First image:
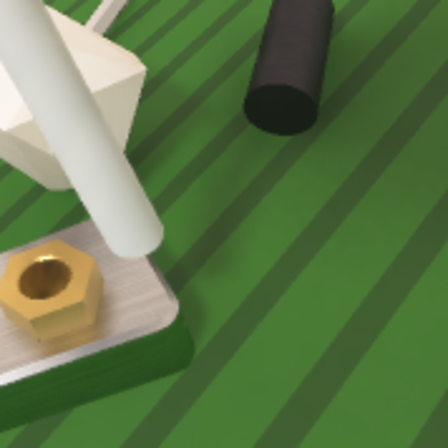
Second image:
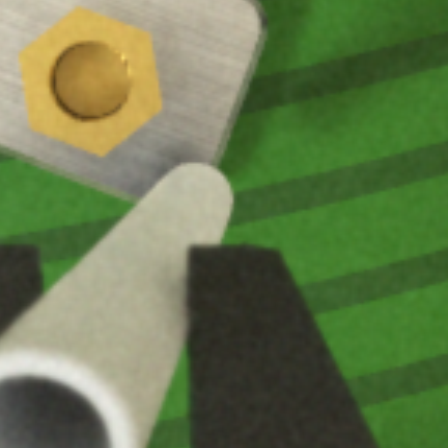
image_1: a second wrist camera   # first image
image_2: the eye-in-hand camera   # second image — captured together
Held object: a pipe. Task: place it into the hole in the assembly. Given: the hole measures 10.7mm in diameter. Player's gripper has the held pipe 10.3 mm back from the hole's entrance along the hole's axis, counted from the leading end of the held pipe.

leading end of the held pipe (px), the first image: (135, 235)
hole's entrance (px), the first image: (43, 277)
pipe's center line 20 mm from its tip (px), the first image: (90, 155)
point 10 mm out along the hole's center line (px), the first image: (26, 240)
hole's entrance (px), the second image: (90, 81)
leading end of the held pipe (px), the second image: (194, 200)
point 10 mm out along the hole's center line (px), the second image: (87, 82)
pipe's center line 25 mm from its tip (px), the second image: (179, 223)
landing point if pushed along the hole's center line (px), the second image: (191, 192)
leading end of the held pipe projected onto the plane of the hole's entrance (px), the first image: (151, 277)
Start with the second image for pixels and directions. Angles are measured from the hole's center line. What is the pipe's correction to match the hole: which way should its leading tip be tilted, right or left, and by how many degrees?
Left, 6.3 degrees
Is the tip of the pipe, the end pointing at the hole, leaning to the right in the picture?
Yes
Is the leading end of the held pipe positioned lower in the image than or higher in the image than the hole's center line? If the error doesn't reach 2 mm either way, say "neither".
lower
